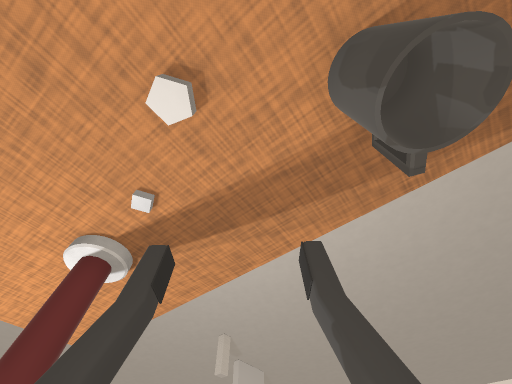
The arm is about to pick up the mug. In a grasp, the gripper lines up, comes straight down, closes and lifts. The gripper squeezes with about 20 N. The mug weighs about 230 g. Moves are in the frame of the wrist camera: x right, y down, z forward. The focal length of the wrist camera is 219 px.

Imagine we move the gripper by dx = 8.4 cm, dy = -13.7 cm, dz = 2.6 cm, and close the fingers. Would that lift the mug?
No
